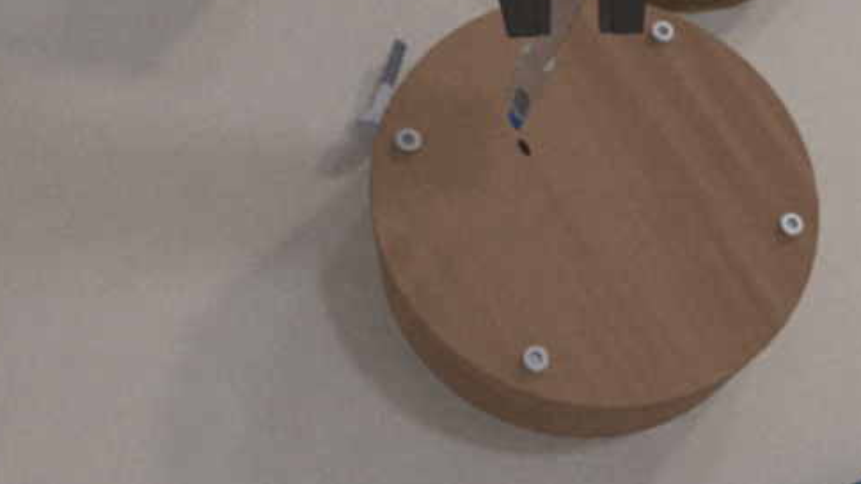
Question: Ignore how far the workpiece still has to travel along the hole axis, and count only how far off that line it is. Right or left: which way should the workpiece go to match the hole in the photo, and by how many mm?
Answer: Right, 3.2 mm
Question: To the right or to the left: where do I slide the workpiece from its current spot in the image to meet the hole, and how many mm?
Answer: To the right, 3.2 mm
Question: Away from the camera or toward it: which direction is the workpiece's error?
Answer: Toward the camera.
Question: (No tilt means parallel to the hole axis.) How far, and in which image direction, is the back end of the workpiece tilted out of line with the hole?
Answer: 7.0° to the right
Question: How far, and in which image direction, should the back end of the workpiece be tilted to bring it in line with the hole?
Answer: 7.0° to the left
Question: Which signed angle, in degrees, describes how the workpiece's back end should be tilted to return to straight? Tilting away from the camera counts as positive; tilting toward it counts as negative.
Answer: -7.9°
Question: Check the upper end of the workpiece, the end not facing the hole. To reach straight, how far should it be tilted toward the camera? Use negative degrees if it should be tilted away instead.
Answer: 7.9°
